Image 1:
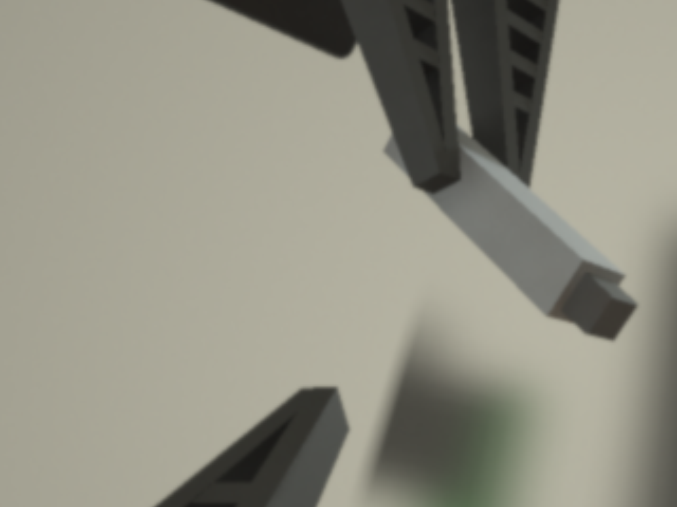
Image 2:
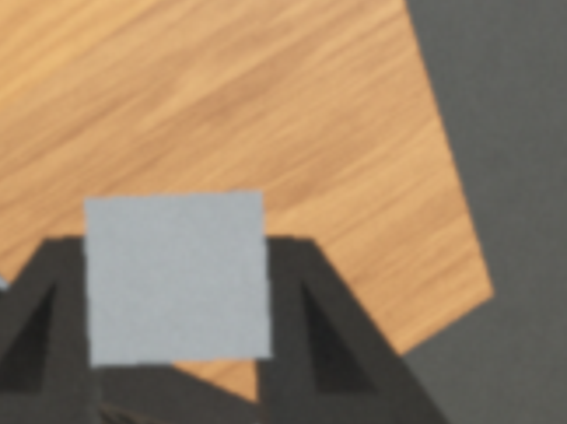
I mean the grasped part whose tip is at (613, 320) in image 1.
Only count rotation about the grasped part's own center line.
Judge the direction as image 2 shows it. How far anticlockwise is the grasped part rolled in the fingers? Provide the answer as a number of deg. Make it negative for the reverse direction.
+2.6

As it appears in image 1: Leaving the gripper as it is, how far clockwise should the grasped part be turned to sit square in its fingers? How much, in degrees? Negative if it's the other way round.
-2.6
